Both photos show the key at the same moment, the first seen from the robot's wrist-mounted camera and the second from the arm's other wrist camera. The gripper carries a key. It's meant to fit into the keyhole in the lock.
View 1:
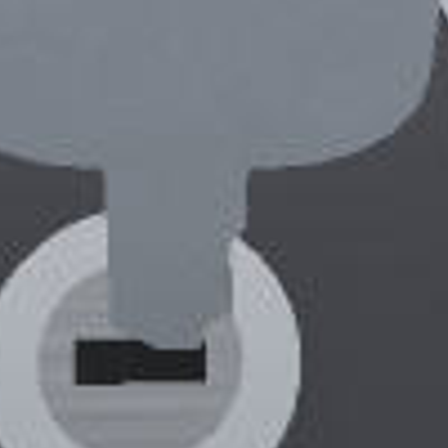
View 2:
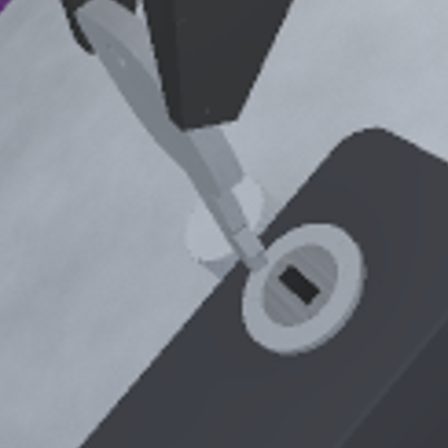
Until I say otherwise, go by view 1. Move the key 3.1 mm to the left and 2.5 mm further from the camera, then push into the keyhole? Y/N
No. Tilt the key's back end 7° to the left and 13° nearer to the camera, pivoting on its tip. Then make that move, and guide it straight in.

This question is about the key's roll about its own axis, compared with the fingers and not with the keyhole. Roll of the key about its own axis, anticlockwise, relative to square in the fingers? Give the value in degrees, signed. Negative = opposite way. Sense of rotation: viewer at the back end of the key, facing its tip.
0
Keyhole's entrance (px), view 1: (139, 360)
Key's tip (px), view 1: (179, 331)
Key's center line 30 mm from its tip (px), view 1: (179, 54)
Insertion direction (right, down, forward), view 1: [0.07, 0.43, 0.90]
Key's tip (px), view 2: (257, 263)
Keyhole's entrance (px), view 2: (298, 284)
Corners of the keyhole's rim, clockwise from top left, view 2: (290, 263), (321, 290), (307, 306), (277, 278)
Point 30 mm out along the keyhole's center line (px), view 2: (183, 186)
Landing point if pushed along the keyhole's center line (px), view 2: (304, 303)
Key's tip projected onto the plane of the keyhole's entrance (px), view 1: (191, 380)

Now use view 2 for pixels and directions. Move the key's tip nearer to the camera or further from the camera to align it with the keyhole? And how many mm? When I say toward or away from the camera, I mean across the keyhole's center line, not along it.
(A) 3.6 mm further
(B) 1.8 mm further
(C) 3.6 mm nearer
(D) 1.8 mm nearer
A

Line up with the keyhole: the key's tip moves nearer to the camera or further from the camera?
Further
